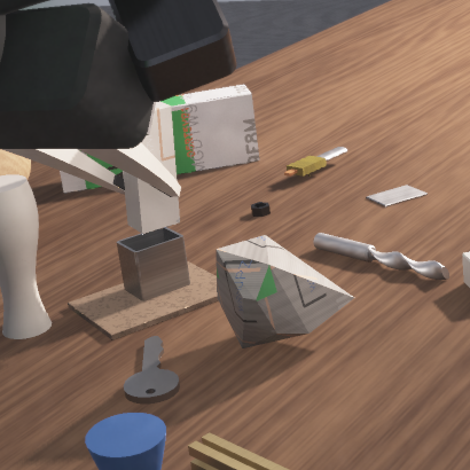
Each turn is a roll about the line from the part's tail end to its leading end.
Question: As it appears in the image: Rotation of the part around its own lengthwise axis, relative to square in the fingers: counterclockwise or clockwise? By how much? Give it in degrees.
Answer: clockwise, 28°
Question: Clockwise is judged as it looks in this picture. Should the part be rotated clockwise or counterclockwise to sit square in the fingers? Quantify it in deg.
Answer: counterclockwise, 28°
